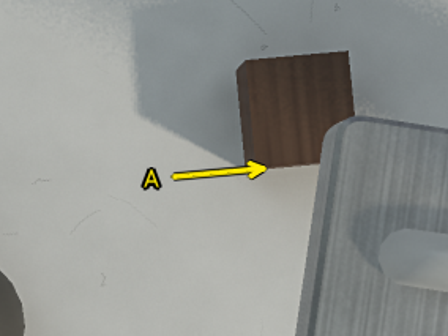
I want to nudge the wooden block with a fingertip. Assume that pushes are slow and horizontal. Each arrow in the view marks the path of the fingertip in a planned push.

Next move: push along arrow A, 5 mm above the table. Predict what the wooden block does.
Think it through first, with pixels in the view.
The push goes from (174, 176) to (262, 168).
In the view, it goes mostly right.
The center of mass is at (295, 112). Projected to the push's height, it's at (289, 115).
The push's line passes below the center of mass.
Pushing right, below the center of mass, turns it counterclockwise.
Answer: It slides, and turns counterclockwise by about 35° (seen from above).
